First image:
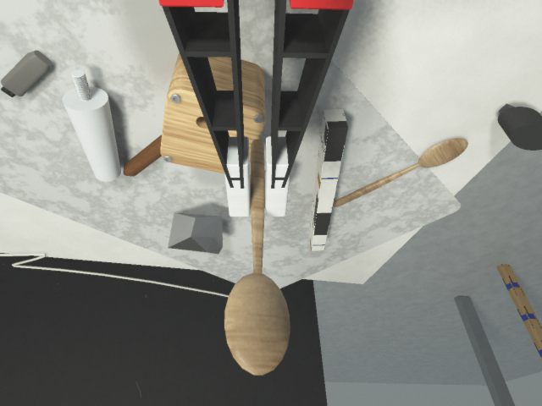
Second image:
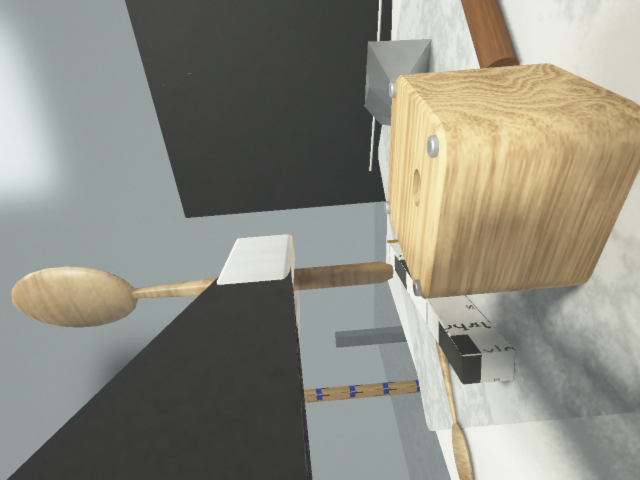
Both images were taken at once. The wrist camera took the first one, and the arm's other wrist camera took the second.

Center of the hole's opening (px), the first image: [205, 123]
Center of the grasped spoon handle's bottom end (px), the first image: [257, 141]
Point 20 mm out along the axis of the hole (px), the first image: [202, 145]
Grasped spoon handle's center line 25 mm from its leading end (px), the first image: [257, 170]
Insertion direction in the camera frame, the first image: [-0.03, -0.78, 0.62]
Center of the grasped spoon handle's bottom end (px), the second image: [392, 271]
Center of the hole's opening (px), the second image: [416, 188]
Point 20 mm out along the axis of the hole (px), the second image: [350, 193]
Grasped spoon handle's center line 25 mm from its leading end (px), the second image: [320, 277]
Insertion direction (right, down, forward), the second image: [1.00, -0.08, 0.01]
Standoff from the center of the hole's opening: 6.1 mm
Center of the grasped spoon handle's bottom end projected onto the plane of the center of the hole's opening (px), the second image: [409, 269]
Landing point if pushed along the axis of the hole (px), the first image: [257, 134]

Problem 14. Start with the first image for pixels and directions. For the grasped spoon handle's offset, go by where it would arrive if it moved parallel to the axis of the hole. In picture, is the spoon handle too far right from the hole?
Yes

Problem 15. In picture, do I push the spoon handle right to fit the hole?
No

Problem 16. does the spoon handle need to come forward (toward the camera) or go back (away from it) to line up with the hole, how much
forward, 5.2 mm

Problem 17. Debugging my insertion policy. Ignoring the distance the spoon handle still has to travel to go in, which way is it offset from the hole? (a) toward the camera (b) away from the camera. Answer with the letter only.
b

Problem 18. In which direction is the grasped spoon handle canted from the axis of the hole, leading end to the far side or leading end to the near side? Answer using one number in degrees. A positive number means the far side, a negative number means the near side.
0

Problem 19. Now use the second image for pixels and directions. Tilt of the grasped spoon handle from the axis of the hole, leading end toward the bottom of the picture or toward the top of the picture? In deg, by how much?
0°
